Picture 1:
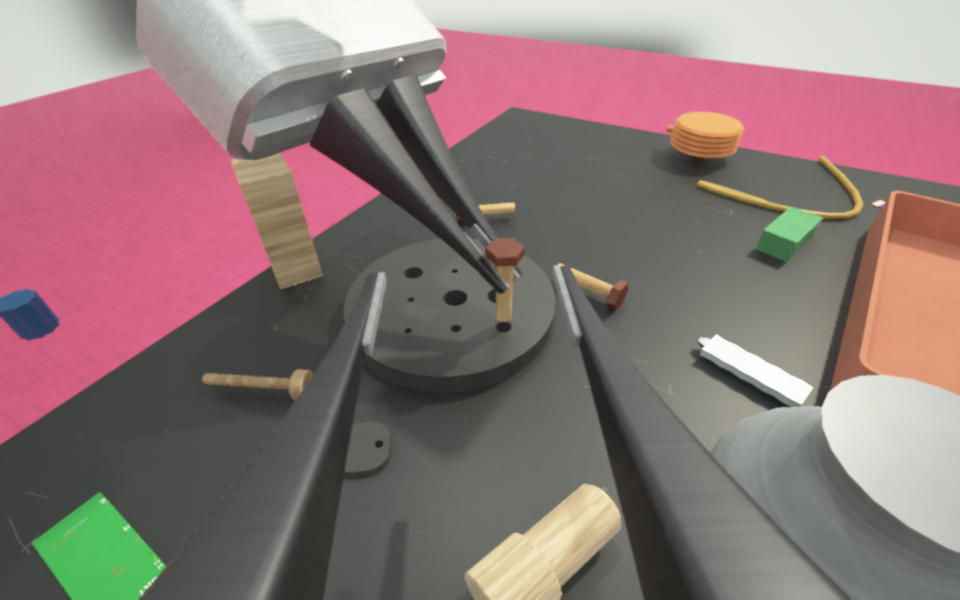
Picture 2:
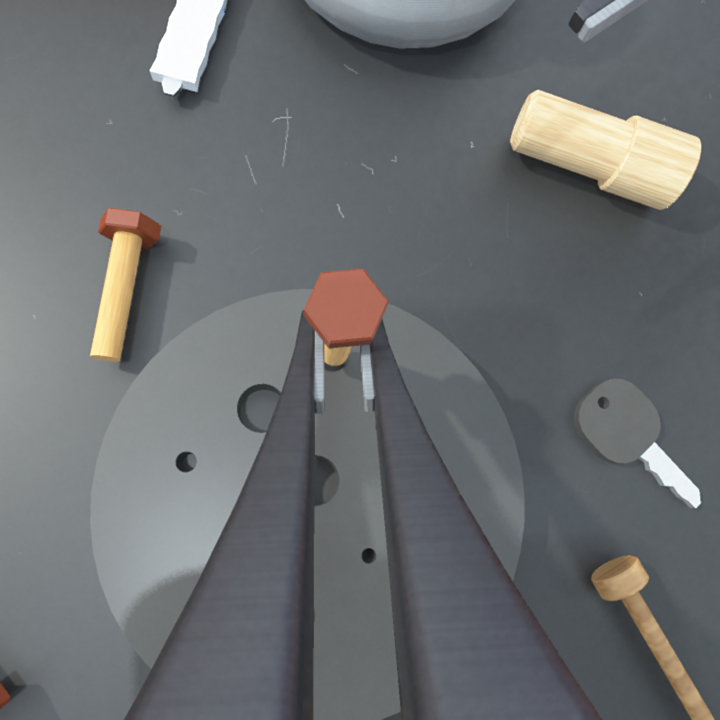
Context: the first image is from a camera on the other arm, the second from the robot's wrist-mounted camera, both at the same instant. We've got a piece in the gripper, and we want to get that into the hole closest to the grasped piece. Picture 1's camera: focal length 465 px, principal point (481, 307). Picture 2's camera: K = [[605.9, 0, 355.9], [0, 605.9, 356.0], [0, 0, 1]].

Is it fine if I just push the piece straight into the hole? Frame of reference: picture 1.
Yes. It's lined up and straight, so slide it straight in.
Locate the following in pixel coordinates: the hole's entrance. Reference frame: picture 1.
(503, 326)
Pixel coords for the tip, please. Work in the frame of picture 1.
(503, 316)
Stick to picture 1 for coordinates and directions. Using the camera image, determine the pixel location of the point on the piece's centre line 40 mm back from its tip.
(504, 254)
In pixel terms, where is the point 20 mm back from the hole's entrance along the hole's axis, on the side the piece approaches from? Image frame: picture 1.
(504, 298)
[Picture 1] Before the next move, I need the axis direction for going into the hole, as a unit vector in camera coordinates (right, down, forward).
[0.01, 0.75, 0.66]
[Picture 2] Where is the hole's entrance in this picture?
(333, 357)
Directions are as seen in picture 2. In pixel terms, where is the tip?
(334, 351)
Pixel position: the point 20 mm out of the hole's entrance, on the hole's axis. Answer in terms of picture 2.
(337, 340)
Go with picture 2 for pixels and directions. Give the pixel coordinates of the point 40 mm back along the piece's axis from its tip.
(345, 310)
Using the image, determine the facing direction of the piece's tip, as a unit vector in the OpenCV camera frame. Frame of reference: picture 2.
[-0.10, 0.22, 0.97]
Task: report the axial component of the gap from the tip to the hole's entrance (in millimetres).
7.3 mm
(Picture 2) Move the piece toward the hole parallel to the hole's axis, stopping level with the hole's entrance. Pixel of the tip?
(333, 357)
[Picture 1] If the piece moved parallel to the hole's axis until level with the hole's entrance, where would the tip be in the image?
(503, 326)
